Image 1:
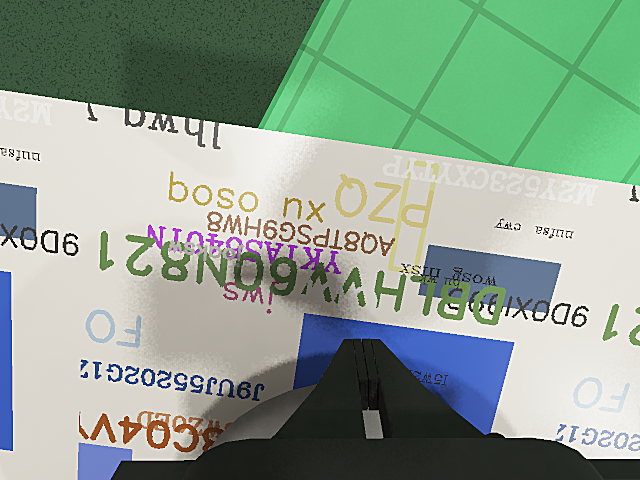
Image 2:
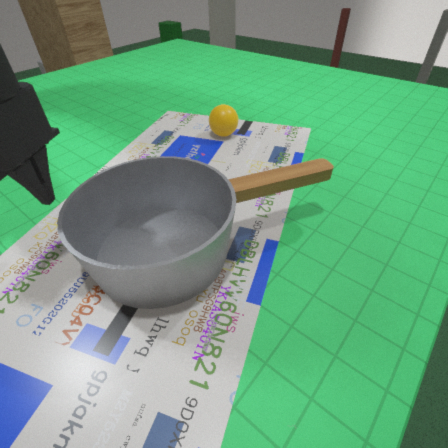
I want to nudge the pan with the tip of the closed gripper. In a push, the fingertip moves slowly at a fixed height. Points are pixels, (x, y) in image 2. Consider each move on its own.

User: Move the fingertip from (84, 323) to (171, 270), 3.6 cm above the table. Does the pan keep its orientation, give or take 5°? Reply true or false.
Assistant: false

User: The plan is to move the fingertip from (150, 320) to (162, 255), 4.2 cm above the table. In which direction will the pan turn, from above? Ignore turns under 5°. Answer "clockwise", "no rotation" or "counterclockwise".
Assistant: no rotation

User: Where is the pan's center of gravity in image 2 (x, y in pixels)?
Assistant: (164, 232)

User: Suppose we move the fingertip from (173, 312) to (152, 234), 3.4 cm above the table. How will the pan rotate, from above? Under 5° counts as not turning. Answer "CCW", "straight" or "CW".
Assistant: CW

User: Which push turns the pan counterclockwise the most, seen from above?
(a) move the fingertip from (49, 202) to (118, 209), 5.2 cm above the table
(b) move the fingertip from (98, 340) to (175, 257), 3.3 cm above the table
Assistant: (b)
